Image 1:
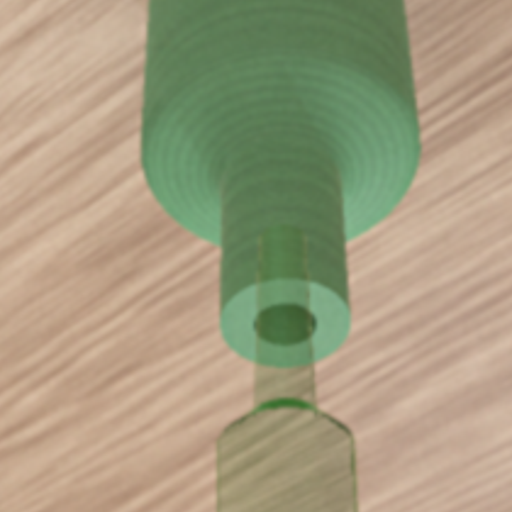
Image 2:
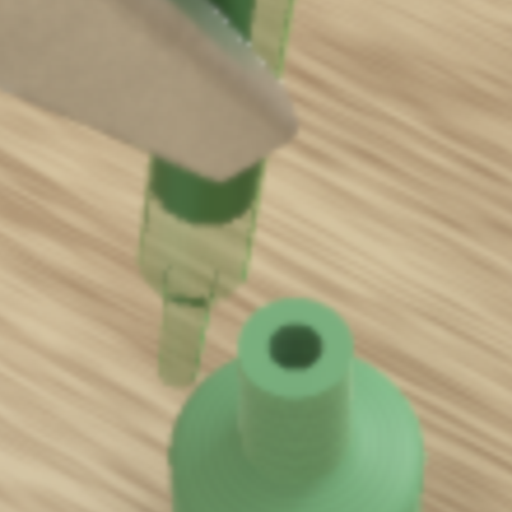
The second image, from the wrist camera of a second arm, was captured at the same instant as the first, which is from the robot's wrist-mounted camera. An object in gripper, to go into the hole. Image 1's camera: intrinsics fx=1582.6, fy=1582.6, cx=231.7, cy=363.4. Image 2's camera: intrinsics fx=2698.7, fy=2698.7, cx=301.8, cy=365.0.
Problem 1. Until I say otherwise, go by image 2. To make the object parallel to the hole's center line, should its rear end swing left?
Yes
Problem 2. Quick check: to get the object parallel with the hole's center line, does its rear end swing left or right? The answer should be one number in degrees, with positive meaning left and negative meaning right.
+7
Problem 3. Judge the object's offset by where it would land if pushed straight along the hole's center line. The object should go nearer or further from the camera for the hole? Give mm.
Further, 4 mm.
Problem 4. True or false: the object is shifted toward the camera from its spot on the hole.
True
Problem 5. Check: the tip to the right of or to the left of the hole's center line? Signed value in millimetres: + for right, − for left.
-13
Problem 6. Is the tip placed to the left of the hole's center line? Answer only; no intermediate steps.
Yes
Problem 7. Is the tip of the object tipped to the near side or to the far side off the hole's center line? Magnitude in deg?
Near side, 1°
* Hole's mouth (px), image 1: [285, 324]
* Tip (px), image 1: [282, 239]
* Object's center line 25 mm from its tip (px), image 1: [286, 481]
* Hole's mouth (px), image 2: [295, 346]
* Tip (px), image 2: [177, 372]
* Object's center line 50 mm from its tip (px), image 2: [218, 86]
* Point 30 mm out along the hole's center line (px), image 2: [293, 192]
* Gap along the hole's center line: 2 mm
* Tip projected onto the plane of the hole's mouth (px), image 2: [178, 381]
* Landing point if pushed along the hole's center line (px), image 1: [281, 224]
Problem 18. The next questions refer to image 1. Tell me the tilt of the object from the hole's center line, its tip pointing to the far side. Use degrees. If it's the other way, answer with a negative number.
-7
